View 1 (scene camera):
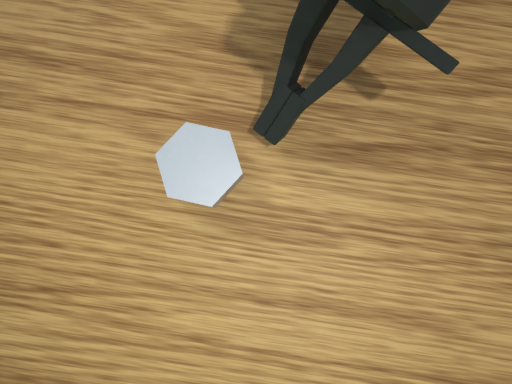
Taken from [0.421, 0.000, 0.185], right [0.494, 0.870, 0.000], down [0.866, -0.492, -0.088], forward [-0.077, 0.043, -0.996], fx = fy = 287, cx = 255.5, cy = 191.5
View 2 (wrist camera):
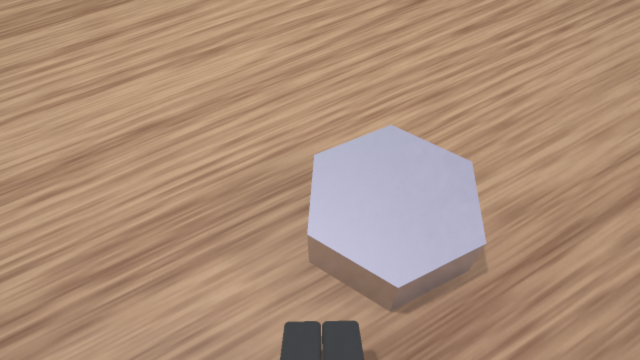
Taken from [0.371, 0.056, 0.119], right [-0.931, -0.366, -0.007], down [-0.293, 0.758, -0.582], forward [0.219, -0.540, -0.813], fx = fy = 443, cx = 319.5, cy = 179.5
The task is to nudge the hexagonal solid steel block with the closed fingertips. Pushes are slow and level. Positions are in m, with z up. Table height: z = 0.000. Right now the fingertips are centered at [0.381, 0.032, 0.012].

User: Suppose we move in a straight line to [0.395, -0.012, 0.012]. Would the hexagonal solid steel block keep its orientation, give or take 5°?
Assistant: No

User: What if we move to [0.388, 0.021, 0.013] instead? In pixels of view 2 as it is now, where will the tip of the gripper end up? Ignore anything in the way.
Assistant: [310, 304]

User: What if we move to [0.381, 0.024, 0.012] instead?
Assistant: [334, 325]
